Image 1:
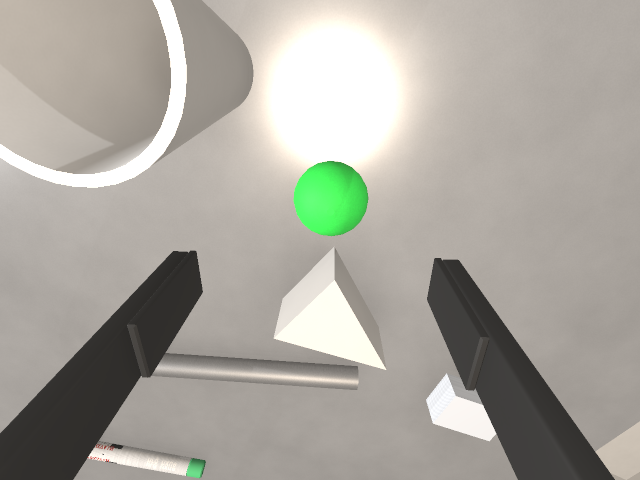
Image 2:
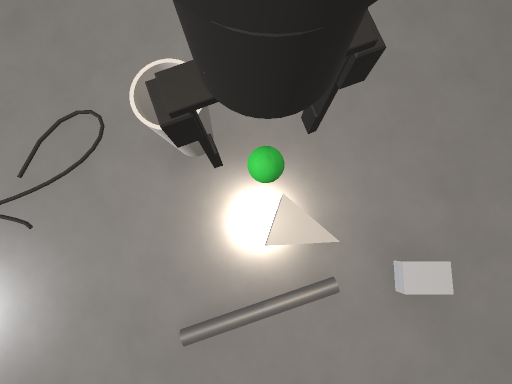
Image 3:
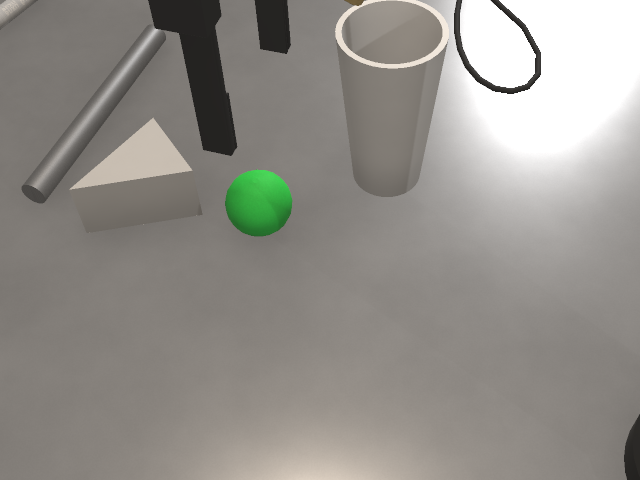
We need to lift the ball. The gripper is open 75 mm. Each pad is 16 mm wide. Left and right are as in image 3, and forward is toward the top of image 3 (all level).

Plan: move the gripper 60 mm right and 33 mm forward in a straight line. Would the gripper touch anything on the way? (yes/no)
yes
